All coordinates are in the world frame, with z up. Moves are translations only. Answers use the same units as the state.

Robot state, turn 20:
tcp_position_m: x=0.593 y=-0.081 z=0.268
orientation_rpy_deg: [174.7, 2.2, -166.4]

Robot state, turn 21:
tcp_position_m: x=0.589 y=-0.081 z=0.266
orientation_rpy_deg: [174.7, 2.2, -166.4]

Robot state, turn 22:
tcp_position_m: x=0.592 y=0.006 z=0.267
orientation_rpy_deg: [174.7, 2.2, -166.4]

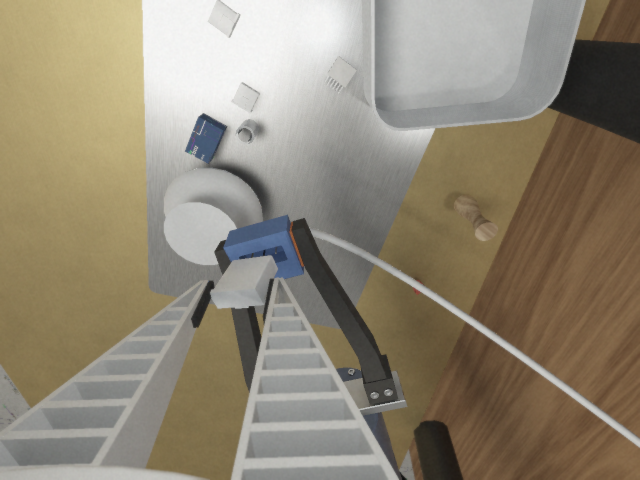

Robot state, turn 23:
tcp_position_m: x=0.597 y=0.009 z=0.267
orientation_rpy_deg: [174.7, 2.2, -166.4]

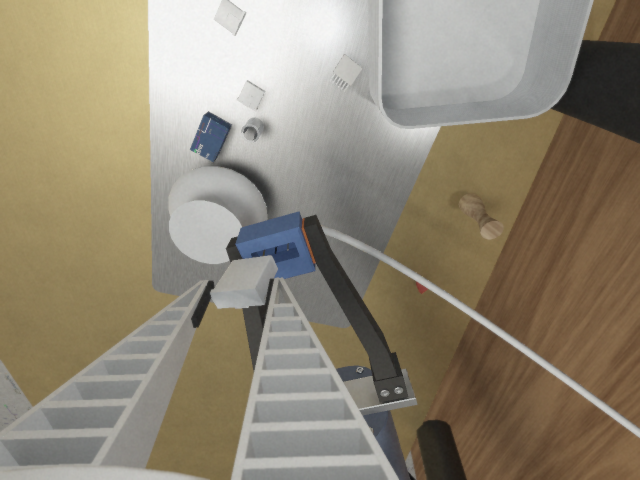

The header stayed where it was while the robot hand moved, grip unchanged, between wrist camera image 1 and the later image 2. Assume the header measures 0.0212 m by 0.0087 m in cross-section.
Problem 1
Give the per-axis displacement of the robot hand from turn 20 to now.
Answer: x=0.004 y=0.090 z=-0.001
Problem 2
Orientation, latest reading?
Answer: [174.7, 2.2, -166.4]
